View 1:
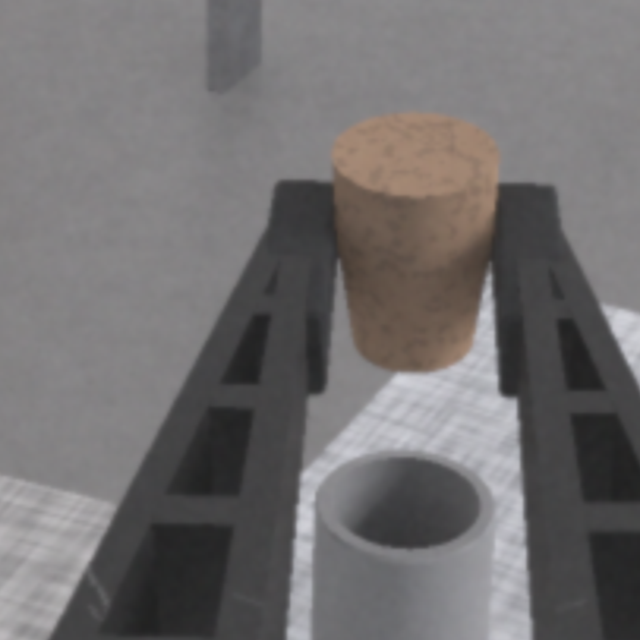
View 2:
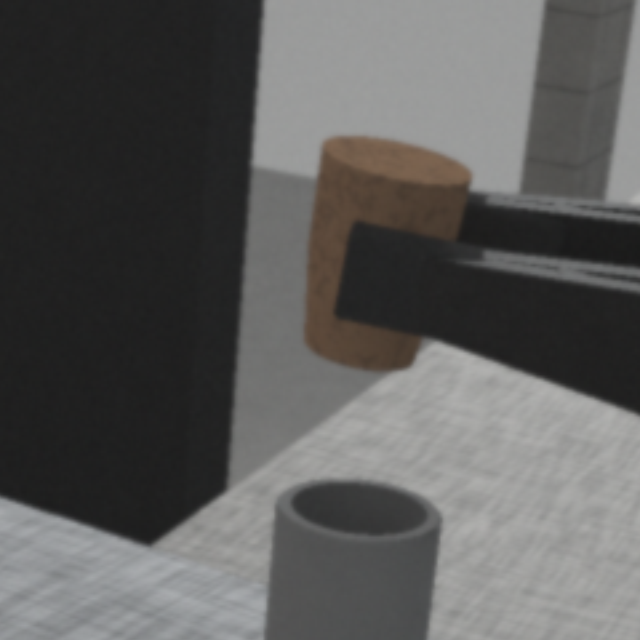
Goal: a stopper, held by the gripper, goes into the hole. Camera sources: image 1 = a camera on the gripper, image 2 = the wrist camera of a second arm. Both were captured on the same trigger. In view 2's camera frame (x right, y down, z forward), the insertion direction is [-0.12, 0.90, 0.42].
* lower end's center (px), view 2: (359, 350)
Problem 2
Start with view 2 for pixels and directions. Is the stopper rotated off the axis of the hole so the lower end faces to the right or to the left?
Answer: left
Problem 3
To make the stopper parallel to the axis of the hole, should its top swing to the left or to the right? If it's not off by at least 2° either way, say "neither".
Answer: left
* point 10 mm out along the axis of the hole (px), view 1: (409, 427)
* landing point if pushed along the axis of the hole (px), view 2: (343, 506)
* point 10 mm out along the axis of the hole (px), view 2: (367, 433)
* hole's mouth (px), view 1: (405, 501)
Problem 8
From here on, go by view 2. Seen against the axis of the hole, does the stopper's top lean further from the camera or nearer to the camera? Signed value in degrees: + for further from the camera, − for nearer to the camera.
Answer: -1.9
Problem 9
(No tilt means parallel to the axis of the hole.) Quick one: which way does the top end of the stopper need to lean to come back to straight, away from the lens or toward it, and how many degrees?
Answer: Away from the lens, 1.9°
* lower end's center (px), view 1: (413, 336)
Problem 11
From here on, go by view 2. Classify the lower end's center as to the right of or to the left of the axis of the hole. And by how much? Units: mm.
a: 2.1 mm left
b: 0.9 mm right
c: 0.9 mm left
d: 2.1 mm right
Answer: a
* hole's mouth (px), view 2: (359, 508)
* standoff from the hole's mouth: 20.6 mm
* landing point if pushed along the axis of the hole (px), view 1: (405, 490)
